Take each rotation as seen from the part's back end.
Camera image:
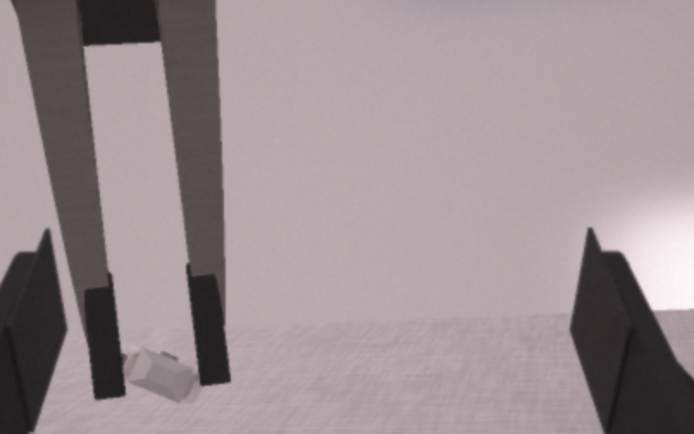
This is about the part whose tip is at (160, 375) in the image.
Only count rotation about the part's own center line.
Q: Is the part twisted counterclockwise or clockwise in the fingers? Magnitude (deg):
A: Counterclockwise, 29.7 degrees

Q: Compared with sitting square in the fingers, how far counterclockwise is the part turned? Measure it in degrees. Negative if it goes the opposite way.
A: 29.7
